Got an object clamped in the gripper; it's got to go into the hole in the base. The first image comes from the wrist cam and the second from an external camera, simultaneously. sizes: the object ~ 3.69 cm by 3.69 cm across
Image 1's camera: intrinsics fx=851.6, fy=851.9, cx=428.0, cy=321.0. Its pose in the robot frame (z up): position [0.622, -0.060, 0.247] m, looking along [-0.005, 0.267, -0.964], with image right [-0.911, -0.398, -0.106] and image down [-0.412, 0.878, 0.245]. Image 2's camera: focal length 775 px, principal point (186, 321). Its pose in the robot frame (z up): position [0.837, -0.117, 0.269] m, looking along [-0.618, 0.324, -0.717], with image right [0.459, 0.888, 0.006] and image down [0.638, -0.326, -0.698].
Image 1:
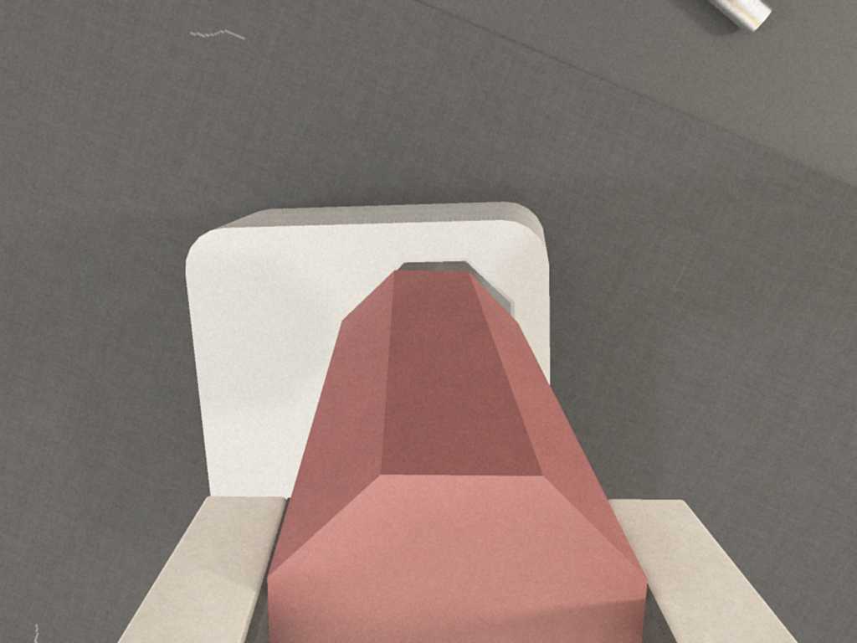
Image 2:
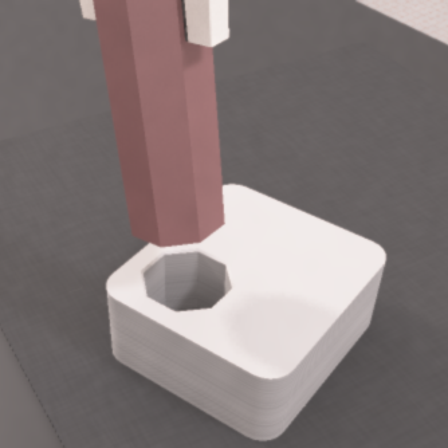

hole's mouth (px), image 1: (437, 334)
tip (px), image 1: (429, 356)
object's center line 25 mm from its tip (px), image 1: (433, 396)
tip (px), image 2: (177, 219)
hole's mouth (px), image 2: (187, 278)
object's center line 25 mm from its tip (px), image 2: (170, 163)
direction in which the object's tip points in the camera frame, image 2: [0.09, 0.75, 0.65]
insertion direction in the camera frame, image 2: [-0.01, 0.70, 0.72]
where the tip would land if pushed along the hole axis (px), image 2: (177, 282)
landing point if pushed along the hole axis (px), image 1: (444, 316)

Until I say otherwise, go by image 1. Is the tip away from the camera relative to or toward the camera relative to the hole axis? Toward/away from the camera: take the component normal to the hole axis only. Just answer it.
toward

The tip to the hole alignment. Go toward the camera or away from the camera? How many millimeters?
away, 5 mm

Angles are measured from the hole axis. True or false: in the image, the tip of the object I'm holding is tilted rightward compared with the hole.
False

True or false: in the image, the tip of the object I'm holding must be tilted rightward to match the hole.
True
